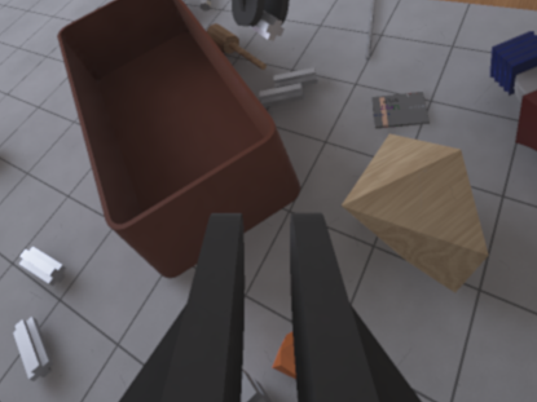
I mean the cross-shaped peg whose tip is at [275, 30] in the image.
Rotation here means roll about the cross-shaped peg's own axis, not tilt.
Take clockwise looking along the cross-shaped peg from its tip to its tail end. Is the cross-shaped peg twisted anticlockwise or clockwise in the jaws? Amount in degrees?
10° clockwise

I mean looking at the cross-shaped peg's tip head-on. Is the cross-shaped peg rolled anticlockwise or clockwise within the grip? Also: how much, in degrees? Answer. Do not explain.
10° clockwise
